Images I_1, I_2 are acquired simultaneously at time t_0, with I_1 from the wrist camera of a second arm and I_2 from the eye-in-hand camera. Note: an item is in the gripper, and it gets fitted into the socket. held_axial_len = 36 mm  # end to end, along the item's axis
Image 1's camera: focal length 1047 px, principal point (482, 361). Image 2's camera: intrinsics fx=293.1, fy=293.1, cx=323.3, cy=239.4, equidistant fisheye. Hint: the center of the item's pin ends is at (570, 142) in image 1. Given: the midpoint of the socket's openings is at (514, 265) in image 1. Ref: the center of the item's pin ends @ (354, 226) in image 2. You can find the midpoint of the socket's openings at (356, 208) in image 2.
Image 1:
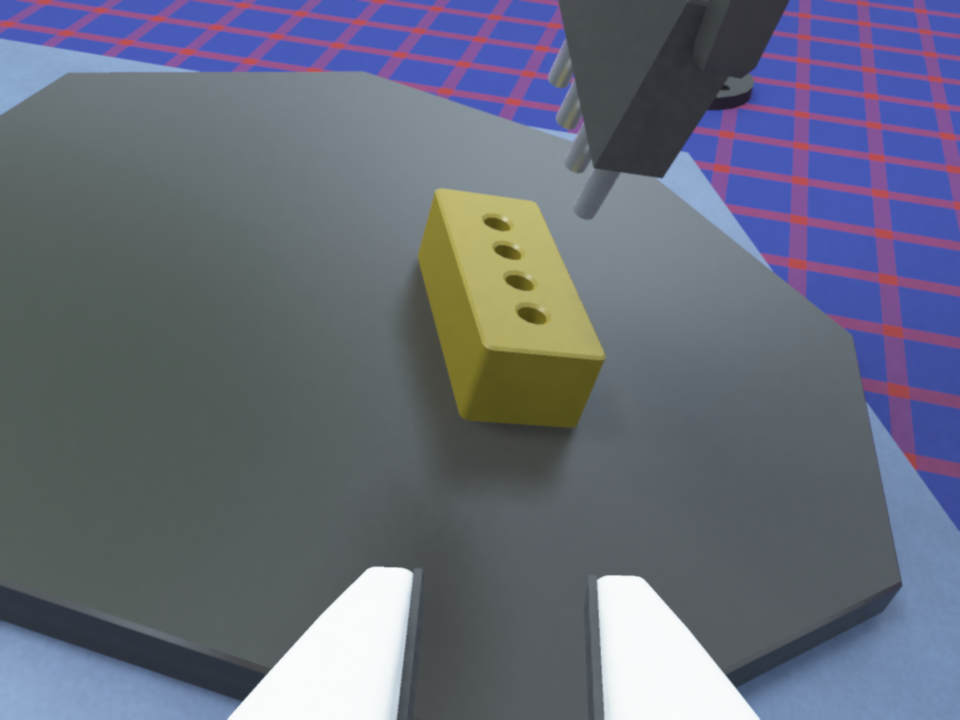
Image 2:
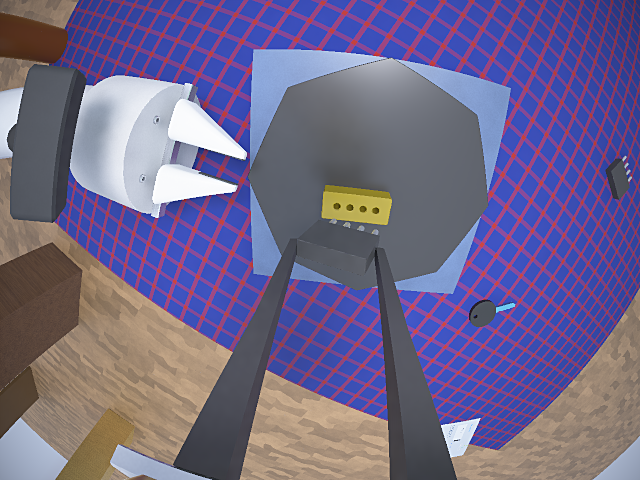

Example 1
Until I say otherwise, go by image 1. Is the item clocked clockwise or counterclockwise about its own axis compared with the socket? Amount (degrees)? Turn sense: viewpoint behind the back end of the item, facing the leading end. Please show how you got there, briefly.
Across its leading end, its midline runs from (559, 140) to (581, 144)
Matched to the socket, that would run from (559, 140) to (581, 144)
So it's rolled about 0°
=> 0 deg
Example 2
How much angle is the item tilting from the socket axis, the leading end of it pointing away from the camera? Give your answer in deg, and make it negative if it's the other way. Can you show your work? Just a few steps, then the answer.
If it were straight, the item would be seen about 67° from end-on
It's seen about 50° from end-on
Its back end leans 67 - 50 = 17° closer to the camera, so its leading end points farther from the camera
=> +17
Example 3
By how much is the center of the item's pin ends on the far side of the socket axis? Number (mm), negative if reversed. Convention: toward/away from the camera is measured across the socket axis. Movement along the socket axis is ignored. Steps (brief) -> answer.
Image 1: leading end at (570, 142), socket at (514, 265)
Image 2: leading end at (354, 226), socket at (356, 208)
Let g be the gap along the axis, d the offset away from image 1's camera, and s the offset to the right in image 1
s ≈ 2.0 mm
In image 1 it looks 18.0 mm out along the axis: 0.87 g + 0.5 d = 18.0
In image 2 it looks -1.6 mm across the axis (right is positive): 0.83 d - 0.56 s = -1.6
Solving: g = 21.0 mm, d = -0.6 mm
=> -0.6
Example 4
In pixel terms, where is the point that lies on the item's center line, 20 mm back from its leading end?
(631, 26)
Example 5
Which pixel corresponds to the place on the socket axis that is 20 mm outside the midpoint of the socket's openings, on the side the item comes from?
(555, 143)
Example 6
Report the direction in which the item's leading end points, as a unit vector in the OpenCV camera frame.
[-0.30, 0.53, 0.79]
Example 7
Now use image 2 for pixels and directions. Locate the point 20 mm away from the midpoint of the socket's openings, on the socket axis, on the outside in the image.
(357, 223)
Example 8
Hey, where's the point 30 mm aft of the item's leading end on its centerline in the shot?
(334, 251)
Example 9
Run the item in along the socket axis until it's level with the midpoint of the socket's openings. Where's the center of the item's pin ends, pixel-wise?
(353, 210)
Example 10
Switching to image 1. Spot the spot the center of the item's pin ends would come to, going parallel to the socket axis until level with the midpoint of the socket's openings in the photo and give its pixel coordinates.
(526, 271)
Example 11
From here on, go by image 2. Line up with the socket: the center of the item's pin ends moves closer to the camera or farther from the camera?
closer
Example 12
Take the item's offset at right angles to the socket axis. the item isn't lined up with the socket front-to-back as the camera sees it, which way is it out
back, away from the camera
